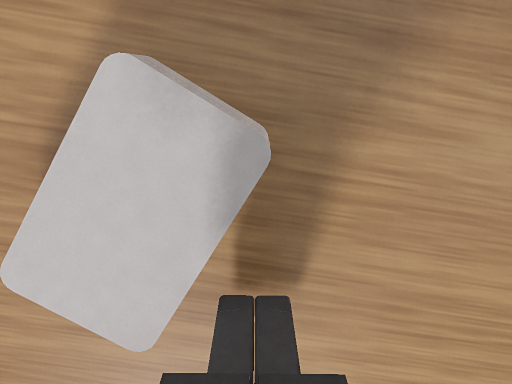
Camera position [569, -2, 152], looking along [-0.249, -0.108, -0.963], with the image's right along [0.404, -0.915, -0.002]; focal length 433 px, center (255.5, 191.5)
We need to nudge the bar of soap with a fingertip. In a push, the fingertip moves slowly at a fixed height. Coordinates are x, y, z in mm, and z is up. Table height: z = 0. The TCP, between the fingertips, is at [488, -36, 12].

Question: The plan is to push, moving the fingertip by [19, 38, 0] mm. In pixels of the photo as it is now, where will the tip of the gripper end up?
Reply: [174, 236]

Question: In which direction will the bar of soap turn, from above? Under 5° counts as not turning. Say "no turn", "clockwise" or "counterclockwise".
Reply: no turn
